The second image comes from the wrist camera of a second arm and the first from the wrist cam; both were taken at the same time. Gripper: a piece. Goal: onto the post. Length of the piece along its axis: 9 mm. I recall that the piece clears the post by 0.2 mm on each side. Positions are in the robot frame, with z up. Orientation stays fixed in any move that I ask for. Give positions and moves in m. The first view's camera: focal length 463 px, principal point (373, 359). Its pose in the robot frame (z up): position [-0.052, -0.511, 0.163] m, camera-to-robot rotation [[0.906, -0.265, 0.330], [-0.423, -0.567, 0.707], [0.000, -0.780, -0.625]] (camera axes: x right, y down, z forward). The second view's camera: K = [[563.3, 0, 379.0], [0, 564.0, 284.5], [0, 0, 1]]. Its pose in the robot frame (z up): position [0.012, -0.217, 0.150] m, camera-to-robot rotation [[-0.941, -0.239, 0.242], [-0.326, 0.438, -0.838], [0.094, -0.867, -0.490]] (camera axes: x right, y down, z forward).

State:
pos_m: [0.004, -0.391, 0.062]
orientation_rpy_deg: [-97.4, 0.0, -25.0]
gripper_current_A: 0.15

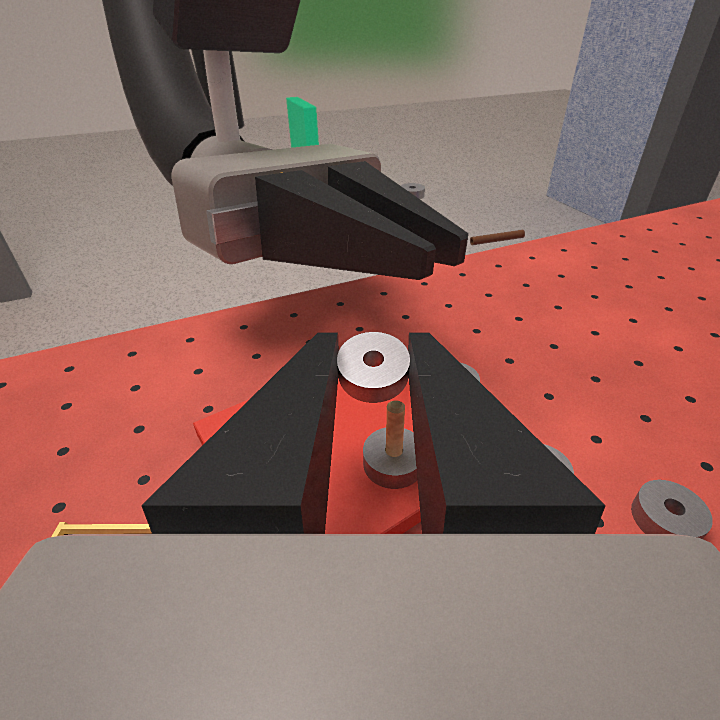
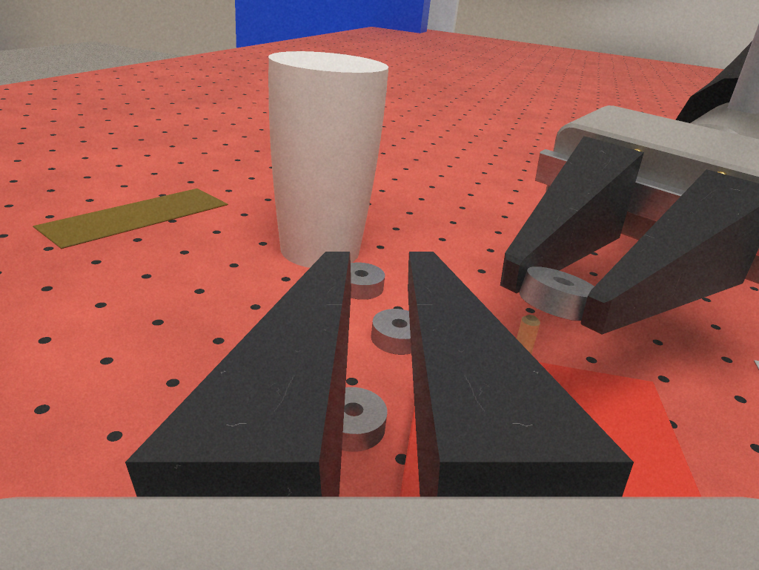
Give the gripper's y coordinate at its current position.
-0.391 m

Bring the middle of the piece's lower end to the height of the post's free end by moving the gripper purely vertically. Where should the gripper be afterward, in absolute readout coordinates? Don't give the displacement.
[0.004, -0.391, 0.051]
